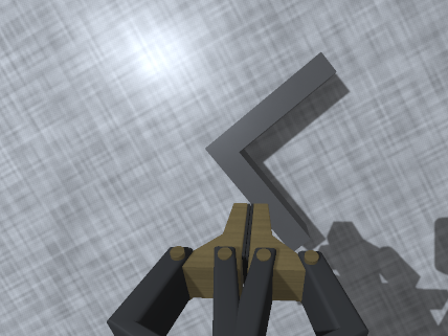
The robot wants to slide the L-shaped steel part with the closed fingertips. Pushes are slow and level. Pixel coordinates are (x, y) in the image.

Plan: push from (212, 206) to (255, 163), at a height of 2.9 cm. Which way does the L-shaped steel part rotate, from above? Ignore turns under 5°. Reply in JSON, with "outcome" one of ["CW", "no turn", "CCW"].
{"outcome": "no turn"}
